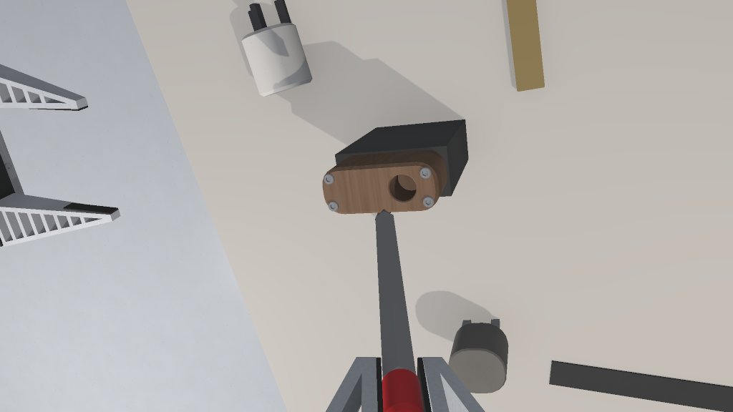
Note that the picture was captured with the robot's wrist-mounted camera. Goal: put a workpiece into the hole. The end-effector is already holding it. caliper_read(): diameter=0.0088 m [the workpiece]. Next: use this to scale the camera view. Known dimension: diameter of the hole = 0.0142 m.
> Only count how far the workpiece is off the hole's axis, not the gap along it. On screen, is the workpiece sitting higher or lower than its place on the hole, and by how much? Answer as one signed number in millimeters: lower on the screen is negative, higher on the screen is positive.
+0.8 mm

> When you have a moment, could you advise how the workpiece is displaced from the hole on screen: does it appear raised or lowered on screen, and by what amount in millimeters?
Raised, 0.8 mm

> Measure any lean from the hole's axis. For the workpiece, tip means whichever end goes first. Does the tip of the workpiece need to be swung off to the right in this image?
Yes.

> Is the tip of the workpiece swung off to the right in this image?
No.
